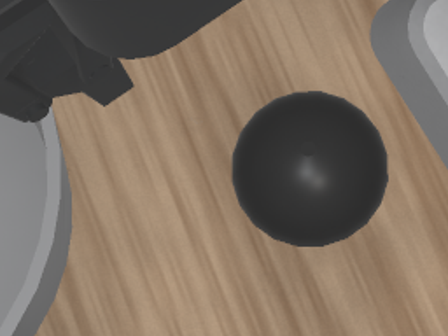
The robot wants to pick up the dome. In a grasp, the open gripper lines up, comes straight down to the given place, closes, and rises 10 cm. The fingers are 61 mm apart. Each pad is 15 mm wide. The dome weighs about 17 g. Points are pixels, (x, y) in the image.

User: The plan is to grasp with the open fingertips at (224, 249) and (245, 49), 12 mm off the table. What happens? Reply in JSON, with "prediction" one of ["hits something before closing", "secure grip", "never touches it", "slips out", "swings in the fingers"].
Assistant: {"prediction": "slips out"}
